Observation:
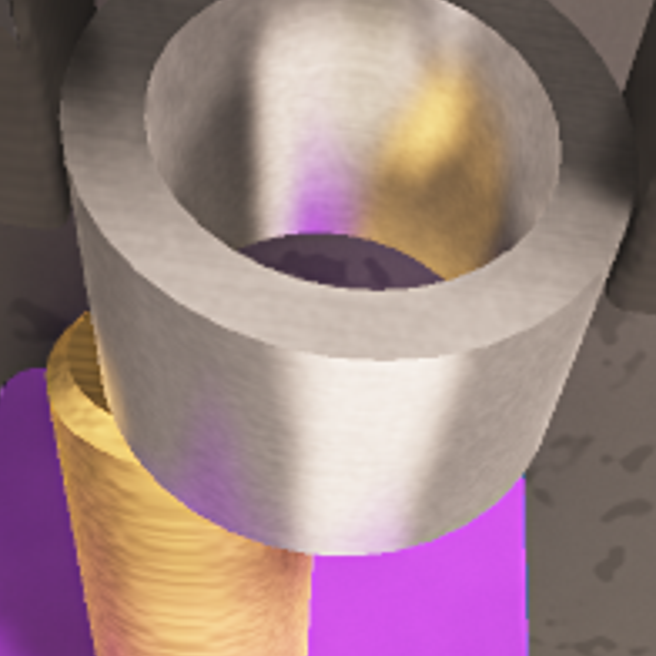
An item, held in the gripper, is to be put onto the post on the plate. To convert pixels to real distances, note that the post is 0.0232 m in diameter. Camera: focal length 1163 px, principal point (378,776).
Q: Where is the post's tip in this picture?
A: (185,353)

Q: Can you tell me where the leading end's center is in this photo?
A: (330,360)

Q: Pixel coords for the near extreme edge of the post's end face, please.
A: (181,432)

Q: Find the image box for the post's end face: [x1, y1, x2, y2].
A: [67, 282, 299, 432]

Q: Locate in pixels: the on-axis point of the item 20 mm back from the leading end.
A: (354,146)

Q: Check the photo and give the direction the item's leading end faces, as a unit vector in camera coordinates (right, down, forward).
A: [-0.11, 0.34, 0.93]

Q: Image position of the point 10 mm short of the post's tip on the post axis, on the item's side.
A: (178,242)

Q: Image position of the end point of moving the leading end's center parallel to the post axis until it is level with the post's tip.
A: (328,400)

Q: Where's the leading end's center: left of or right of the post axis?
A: Right

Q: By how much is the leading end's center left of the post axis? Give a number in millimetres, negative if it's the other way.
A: -12

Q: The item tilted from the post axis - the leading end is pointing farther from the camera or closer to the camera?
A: Farther

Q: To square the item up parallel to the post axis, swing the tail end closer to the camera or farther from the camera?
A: Farther

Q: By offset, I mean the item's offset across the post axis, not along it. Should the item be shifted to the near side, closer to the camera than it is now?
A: No

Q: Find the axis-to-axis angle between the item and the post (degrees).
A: 13°
